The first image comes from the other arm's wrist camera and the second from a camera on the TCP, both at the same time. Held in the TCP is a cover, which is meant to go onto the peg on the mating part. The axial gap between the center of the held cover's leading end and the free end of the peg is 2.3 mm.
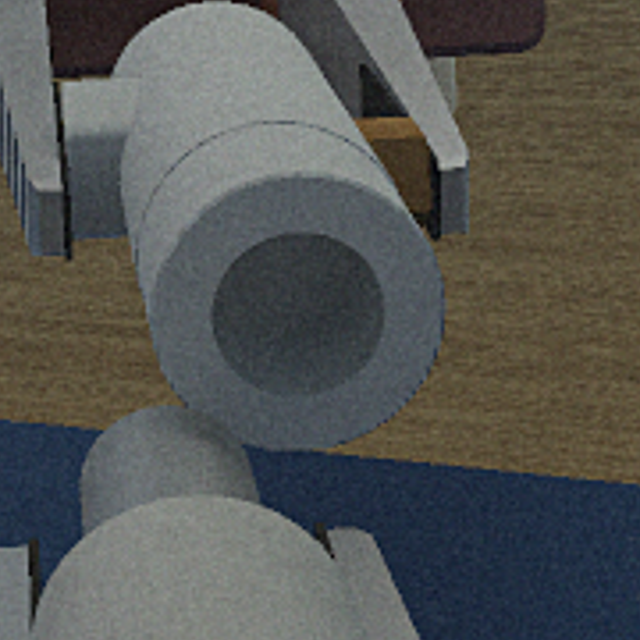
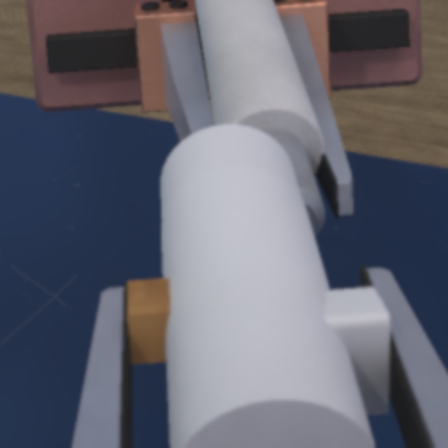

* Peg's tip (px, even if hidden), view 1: (164, 475)
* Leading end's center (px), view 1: (298, 315)
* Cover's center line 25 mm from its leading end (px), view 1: (252, 202)
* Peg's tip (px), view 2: (290, 223)
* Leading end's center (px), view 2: (227, 181)
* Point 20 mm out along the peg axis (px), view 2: (312, 308)
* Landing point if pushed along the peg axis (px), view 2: (226, 173)
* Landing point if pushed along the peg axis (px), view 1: (303, 328)
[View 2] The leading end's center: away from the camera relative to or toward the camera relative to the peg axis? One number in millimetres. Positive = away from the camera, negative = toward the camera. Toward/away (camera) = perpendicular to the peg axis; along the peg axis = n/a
-11.9
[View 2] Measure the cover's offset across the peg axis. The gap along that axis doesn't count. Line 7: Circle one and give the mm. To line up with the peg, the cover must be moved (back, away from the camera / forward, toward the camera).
Back, away from the camera, 11.9 mm
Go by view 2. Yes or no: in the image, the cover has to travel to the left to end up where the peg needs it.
No
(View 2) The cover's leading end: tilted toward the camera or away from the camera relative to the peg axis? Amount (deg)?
0 deg
